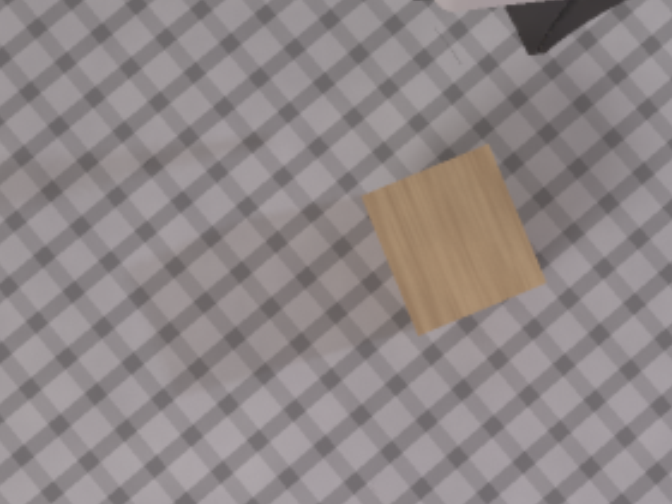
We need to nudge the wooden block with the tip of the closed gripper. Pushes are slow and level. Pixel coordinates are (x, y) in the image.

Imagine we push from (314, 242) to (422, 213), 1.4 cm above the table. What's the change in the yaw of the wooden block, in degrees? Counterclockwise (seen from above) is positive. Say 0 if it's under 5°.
-37
